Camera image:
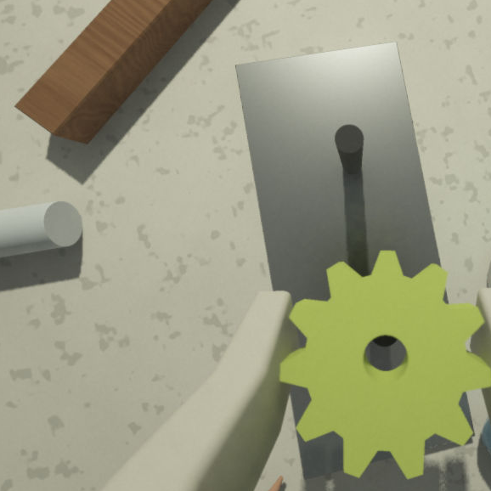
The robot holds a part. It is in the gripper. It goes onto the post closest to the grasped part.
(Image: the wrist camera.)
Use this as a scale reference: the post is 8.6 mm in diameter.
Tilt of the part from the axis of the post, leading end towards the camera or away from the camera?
Away

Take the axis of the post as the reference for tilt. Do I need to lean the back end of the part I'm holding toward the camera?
No.

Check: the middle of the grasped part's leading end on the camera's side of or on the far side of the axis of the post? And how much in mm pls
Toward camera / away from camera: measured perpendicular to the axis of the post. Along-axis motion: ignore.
Camera's side, 0.5 mm

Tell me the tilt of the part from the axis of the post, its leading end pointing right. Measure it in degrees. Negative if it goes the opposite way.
3.1

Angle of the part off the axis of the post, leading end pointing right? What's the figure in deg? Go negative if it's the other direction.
3.1
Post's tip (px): (385, 331)
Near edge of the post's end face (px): (381, 316)
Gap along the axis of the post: 14.3 mm
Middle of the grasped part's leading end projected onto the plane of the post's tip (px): (381, 330)
